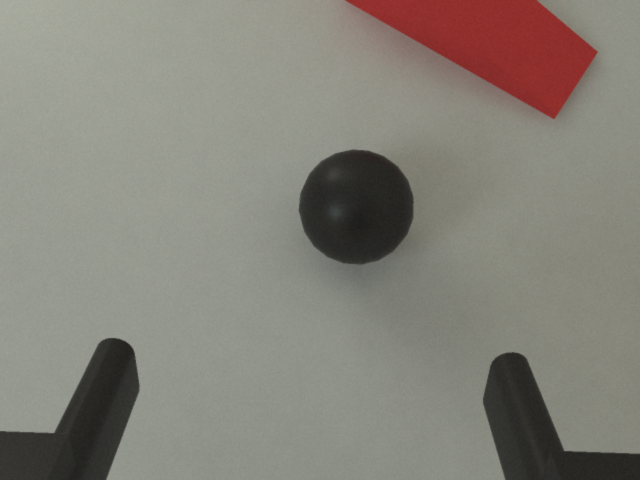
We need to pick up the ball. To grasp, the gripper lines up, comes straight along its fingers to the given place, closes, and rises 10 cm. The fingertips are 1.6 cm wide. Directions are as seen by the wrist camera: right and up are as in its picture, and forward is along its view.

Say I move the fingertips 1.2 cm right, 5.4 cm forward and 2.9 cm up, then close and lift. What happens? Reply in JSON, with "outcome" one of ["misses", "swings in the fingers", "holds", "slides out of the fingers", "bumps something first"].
{"outcome": "slides out of the fingers"}

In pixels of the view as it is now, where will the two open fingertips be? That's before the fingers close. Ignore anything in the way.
[234, 227] and [476, 236]

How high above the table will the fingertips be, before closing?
2.8 cm

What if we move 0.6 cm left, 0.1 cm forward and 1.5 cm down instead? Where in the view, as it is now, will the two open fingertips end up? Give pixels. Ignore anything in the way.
[110, 435] and [451, 447]

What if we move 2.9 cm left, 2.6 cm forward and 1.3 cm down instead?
[49, 395] and [336, 405]
